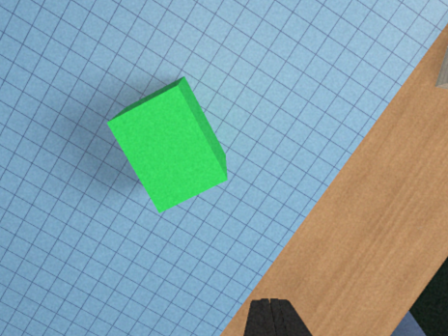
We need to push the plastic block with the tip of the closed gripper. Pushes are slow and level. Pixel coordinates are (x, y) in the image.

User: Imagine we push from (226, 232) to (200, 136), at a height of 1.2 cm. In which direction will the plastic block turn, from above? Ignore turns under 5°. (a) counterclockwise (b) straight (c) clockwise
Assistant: a
